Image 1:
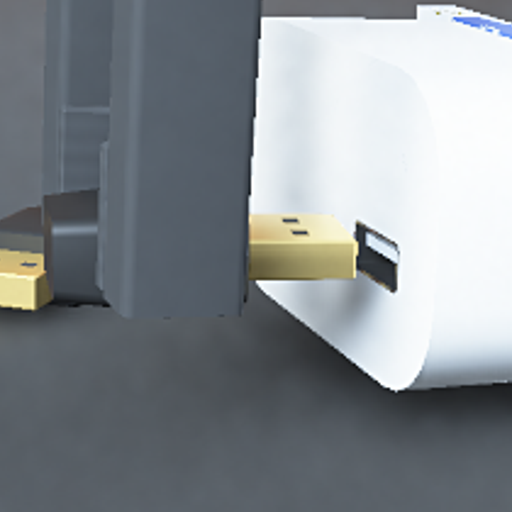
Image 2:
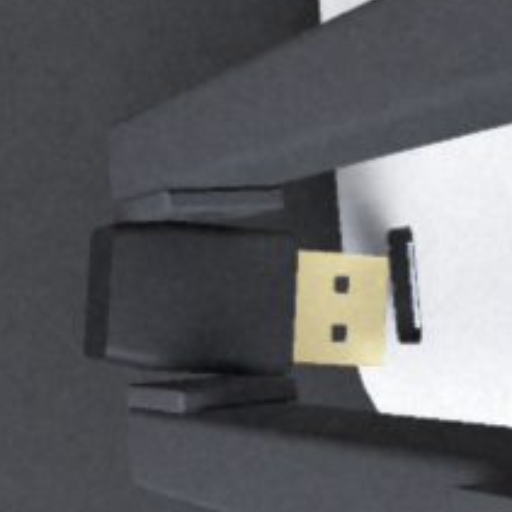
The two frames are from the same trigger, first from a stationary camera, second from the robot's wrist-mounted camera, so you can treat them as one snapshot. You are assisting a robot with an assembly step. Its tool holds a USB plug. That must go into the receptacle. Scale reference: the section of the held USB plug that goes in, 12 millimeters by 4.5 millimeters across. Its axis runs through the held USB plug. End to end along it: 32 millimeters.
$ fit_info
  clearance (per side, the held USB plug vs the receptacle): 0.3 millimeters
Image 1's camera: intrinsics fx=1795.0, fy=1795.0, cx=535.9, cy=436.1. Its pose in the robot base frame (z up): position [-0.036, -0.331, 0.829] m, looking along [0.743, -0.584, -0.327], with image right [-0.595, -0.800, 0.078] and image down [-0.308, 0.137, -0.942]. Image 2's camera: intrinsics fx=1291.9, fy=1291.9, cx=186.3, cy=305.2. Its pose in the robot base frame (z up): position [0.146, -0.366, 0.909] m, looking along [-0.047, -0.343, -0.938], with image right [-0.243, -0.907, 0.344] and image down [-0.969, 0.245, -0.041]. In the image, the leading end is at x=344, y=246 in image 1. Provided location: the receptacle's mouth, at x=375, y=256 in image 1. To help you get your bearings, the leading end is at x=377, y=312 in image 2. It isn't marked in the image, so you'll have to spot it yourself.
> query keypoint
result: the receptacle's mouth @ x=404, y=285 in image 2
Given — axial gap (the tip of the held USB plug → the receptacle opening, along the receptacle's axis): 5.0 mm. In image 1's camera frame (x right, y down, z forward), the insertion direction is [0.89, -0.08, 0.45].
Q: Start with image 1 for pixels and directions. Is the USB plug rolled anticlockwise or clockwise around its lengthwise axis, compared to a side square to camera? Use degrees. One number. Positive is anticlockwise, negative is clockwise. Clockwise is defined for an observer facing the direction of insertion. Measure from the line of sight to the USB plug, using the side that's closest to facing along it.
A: -15

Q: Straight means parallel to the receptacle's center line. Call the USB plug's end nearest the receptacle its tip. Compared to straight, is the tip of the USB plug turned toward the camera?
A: Yes

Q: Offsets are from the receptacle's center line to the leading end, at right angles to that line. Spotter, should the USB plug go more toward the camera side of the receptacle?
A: No

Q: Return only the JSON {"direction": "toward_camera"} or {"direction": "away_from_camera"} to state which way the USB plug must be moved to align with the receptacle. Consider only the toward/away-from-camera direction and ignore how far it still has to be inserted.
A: {"direction": "away_from_camera"}

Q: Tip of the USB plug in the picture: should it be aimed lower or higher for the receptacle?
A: higher

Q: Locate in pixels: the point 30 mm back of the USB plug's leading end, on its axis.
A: x=69, y=246

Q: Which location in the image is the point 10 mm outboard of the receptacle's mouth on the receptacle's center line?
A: x=293, y=259

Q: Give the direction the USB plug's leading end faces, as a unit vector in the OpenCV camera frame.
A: [0.94, -0.04, 0.33]

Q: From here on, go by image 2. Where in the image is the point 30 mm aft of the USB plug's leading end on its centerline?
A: x=118, y=293

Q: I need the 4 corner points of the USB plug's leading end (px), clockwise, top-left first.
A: x=370, y=259, x=389, y=257, x=384, y=367, x=364, y=366

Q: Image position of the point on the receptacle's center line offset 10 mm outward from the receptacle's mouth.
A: x=326, y=292

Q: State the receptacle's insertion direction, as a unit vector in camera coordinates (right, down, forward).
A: [0.93, -0.08, 0.35]

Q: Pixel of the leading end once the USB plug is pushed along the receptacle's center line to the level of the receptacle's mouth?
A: x=416, y=308

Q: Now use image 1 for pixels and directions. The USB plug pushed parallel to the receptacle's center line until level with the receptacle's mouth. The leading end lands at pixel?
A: x=385, y=244

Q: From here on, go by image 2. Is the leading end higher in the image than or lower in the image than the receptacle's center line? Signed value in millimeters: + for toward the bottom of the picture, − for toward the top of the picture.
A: 2.7
